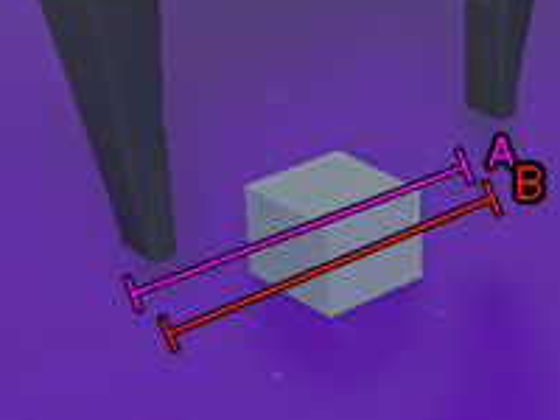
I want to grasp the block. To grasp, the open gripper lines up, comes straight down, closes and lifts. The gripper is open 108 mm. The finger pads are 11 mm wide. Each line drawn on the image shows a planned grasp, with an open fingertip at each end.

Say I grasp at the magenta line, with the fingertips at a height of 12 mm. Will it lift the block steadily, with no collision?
Yes
